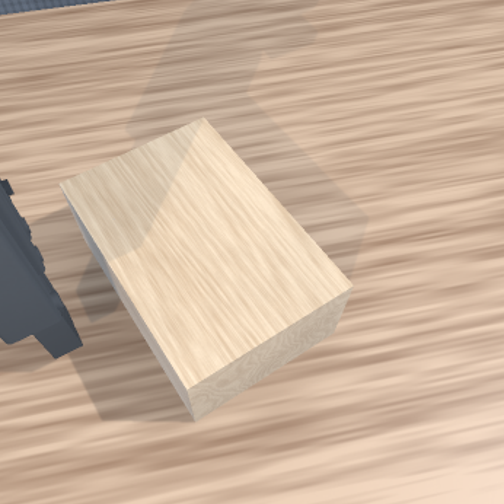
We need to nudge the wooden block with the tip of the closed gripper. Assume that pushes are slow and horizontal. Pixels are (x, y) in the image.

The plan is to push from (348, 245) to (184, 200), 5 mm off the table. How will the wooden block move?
It slides, and turns counterclockwise by about 25° (seen from above).
